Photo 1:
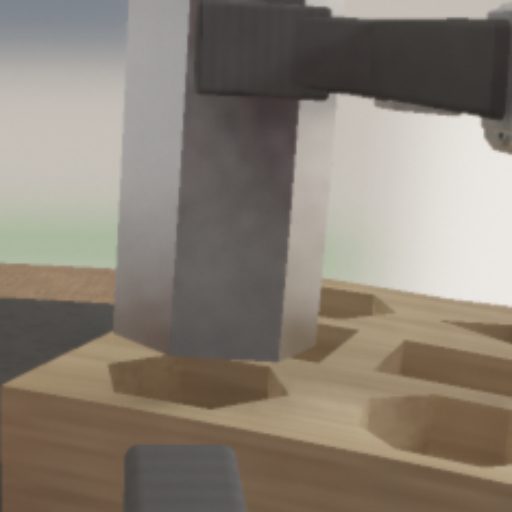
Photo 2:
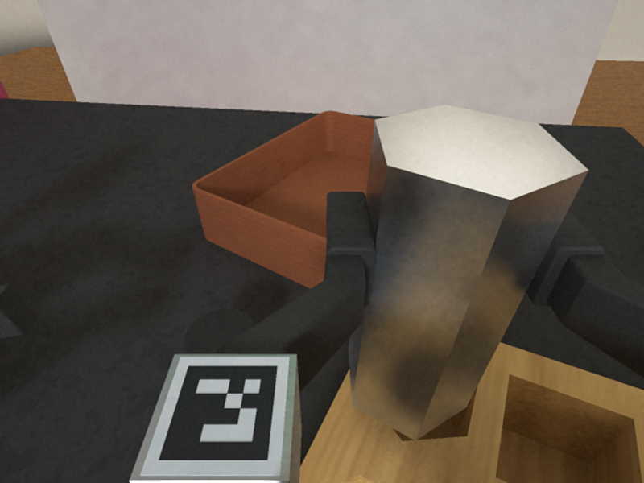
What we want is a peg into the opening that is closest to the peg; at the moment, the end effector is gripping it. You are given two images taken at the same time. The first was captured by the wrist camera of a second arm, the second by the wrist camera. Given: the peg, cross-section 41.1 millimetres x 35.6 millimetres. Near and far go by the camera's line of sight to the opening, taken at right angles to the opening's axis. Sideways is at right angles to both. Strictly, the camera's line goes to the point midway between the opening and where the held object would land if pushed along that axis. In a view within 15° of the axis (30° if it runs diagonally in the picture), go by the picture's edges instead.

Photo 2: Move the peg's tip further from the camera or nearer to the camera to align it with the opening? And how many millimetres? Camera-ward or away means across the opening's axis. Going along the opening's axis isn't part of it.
Further, 5.2 mm

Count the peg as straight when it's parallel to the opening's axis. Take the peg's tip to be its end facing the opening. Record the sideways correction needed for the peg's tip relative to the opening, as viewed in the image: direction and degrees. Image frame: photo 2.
Right, 3°

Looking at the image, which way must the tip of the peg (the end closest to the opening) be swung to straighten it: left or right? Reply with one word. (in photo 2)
right
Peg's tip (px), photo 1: (214, 339)
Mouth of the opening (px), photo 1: (195, 378)
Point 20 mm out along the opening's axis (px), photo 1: (200, 285)
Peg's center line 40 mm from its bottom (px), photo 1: (228, 141)
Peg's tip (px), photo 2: (403, 376)
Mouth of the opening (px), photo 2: (420, 387)
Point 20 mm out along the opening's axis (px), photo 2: (428, 352)
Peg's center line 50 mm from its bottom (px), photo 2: (435, 265)
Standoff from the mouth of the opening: 10.7 mm
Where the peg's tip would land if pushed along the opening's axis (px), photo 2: (400, 394)
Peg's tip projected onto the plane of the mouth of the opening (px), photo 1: (211, 389)

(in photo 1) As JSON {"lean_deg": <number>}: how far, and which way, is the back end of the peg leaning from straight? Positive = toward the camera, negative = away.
{"lean_deg": -3}
